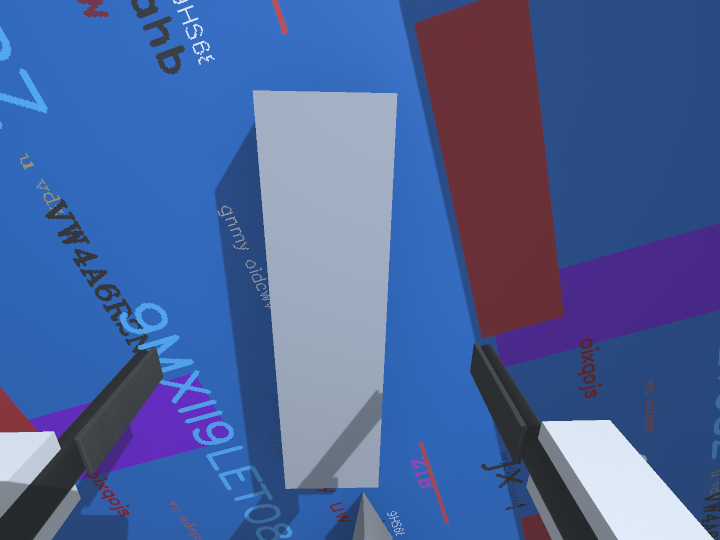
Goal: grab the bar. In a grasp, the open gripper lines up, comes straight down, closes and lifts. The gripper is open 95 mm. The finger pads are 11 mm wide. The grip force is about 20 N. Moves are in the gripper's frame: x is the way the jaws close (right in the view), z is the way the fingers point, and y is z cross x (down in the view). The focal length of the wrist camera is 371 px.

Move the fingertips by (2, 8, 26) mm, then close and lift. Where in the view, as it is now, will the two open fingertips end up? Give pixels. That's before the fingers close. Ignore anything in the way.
(202, 337) and (453, 334)

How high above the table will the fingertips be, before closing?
31 mm

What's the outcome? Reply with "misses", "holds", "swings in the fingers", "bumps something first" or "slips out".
misses

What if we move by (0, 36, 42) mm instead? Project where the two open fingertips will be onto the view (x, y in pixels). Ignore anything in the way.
(221, 372) and (433, 369)

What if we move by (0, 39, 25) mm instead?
(208, 405) and (441, 401)

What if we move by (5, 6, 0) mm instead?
(181, 379) and (485, 374)

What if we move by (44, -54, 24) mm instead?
(305, 169) and (603, 169)
